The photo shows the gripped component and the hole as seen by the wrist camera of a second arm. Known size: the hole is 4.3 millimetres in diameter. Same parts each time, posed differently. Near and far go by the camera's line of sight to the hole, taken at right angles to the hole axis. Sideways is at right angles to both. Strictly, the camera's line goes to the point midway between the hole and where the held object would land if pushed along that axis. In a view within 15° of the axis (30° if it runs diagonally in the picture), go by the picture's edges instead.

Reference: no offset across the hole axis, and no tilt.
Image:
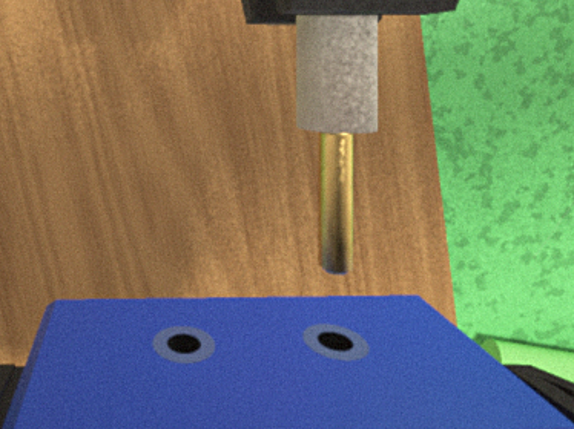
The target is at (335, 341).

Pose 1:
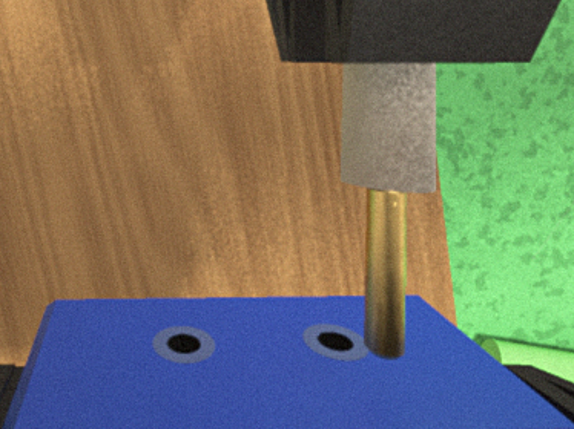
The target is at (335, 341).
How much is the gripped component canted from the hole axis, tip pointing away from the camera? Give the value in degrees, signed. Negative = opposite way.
-6

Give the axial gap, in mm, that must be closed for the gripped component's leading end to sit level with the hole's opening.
3.7 mm

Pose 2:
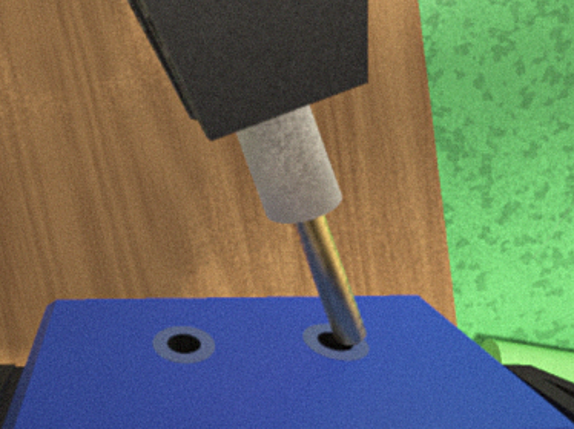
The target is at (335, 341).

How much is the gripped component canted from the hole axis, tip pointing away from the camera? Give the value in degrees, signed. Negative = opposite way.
9

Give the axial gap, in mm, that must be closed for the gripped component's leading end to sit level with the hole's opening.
0.6 mm

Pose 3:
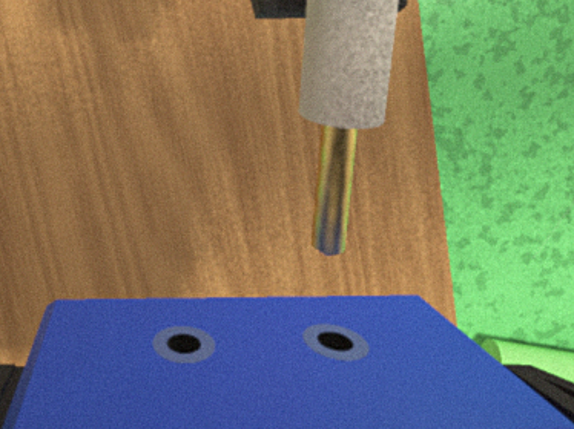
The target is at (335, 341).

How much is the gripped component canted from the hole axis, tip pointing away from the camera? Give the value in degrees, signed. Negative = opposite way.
11

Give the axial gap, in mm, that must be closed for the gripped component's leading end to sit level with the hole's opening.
11.4 mm

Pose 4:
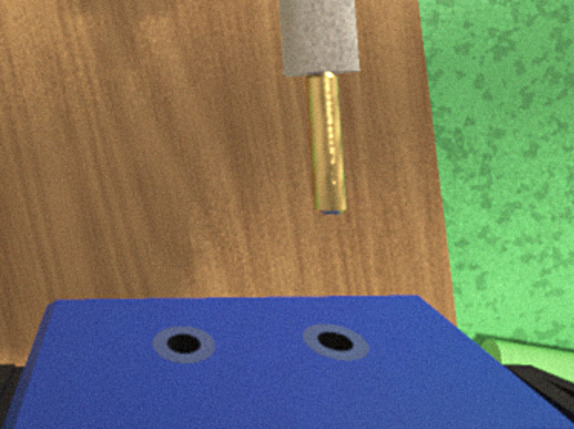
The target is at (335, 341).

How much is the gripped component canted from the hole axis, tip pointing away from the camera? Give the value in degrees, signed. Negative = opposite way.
-4

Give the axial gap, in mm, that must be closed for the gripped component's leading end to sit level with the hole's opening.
15.9 mm

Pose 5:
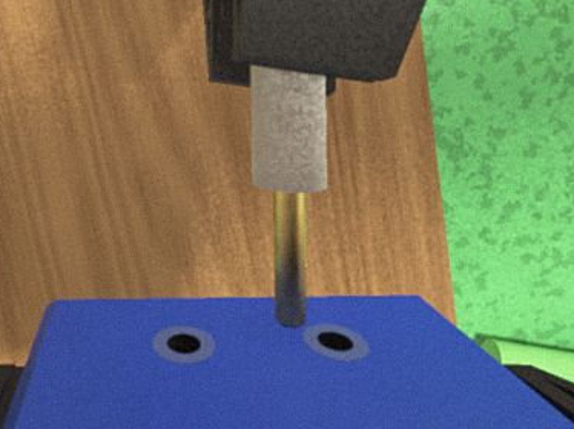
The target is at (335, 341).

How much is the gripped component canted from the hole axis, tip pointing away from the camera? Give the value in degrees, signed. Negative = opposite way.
-2

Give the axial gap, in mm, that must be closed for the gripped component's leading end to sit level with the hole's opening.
1.1 mm
